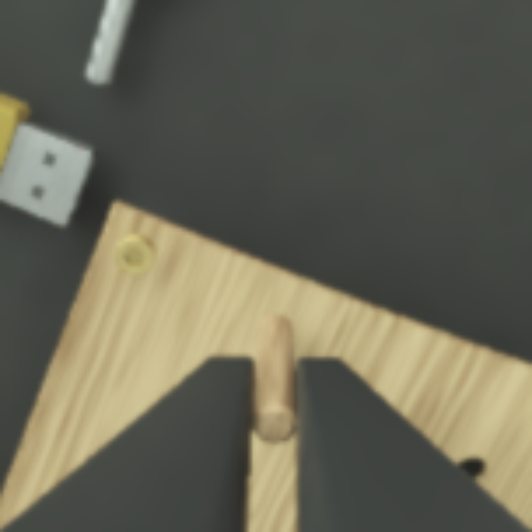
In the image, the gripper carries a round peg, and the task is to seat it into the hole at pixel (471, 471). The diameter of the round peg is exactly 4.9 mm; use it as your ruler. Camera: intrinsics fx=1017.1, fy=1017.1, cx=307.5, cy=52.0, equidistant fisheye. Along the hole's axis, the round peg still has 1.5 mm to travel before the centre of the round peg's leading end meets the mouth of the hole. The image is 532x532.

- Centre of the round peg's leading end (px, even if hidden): (275, 328)
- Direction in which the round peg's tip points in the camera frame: [-0.03, -0.05, 1.00]
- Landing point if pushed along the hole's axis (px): (276, 325)
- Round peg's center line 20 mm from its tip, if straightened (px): (274, 381)
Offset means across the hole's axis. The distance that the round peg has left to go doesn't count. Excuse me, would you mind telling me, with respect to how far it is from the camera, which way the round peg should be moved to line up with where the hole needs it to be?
Farther from the camera
